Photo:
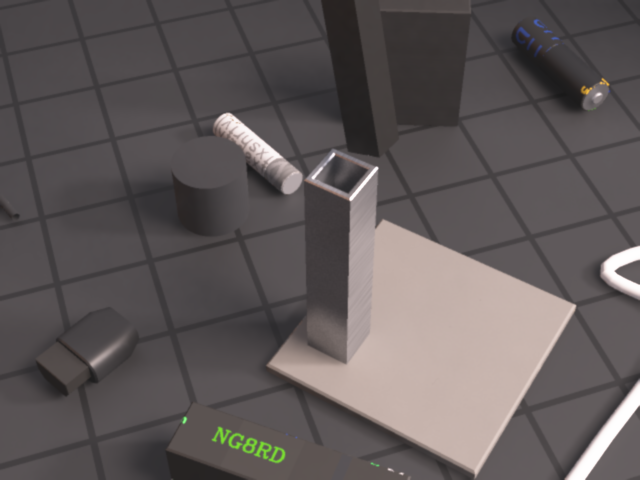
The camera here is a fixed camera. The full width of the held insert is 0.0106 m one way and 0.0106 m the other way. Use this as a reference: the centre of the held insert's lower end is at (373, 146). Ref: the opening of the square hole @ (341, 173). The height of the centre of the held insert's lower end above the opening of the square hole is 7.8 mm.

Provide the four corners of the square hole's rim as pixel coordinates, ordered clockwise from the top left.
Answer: (334, 153), (368, 168), (348, 192), (313, 177)

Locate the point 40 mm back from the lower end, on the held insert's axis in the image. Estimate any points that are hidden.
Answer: (352, 13)

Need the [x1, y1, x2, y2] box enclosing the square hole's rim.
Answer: [313, 153, 368, 192]

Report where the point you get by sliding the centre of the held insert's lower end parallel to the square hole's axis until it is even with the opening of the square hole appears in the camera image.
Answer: (372, 165)

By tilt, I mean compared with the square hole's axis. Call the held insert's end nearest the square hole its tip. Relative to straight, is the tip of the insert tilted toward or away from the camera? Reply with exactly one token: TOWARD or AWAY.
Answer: TOWARD

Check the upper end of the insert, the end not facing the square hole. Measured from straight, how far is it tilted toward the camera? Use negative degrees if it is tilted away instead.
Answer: -14°

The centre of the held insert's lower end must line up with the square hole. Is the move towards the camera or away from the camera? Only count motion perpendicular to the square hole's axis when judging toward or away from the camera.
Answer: towards

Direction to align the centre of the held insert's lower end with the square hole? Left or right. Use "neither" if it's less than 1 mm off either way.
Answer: left

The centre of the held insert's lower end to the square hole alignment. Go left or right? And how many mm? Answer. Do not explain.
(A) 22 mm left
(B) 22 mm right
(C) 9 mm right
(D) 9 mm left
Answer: D

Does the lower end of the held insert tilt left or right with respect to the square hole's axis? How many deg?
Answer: right, 10 deg

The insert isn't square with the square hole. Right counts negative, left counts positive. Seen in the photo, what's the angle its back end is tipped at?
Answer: 10°
